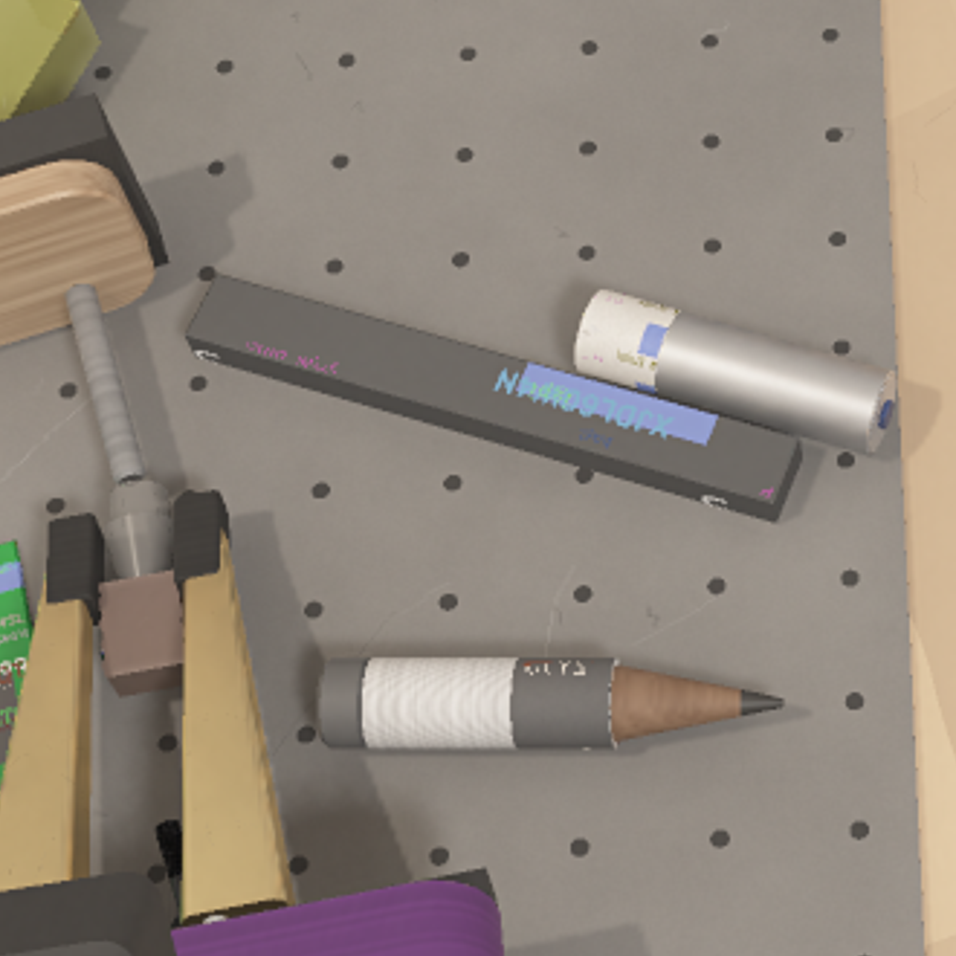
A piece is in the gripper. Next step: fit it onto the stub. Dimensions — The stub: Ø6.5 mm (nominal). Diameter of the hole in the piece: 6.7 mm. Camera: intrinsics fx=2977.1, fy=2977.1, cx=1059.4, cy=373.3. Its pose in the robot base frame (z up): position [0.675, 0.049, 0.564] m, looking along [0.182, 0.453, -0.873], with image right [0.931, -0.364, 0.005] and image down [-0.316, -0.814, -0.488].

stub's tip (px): (131, 480)
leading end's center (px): (138, 493)
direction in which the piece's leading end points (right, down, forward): [-0.21, -0.85, 0.48]
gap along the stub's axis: 2.7 mm
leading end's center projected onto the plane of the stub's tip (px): (135, 481)
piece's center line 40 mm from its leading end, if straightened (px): (184, 662)
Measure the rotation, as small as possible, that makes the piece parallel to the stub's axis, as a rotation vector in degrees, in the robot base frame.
[0, 0, 9]
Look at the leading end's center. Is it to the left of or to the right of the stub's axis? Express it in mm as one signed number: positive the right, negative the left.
0.8
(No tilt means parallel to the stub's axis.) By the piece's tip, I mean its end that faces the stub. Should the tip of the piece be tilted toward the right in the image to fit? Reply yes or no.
no
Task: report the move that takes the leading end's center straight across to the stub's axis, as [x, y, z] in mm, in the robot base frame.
[-0.7, 0.0, 1.1]
